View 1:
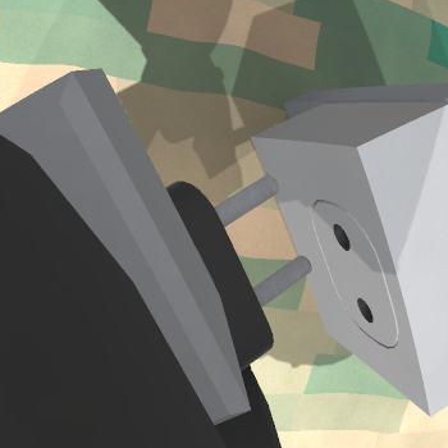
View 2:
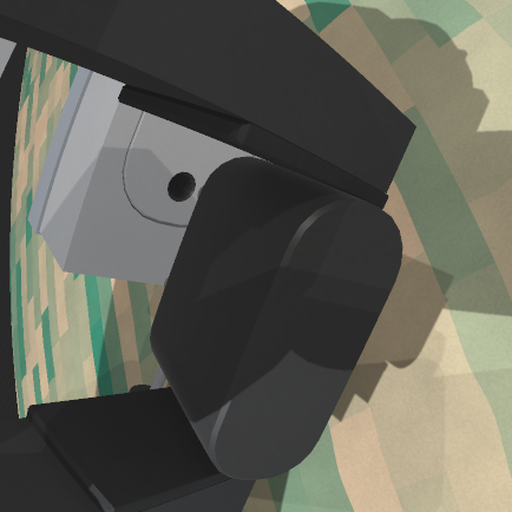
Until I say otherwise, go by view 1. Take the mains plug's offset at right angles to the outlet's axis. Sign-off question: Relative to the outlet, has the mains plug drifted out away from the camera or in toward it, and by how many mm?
In toward the camera, 7.1 mm
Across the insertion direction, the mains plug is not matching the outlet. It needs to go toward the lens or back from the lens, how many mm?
Back from the lens, 7.1 mm.
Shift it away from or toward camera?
Away
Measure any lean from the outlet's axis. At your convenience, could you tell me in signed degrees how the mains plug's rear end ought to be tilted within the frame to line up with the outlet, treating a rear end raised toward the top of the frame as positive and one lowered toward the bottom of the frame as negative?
+6°
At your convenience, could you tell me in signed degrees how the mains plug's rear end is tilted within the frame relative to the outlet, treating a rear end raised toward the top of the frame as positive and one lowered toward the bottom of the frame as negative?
-6°
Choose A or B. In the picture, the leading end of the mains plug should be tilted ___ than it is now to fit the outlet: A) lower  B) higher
A
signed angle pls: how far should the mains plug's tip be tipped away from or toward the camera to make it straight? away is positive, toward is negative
-10°
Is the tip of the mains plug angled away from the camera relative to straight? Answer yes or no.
yes
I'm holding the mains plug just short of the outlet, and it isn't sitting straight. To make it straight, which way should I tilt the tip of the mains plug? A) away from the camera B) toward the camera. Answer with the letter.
B
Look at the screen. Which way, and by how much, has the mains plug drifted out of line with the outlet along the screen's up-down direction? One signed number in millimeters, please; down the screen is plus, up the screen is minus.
-16.0 mm
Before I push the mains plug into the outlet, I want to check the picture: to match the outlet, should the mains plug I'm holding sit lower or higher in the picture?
lower
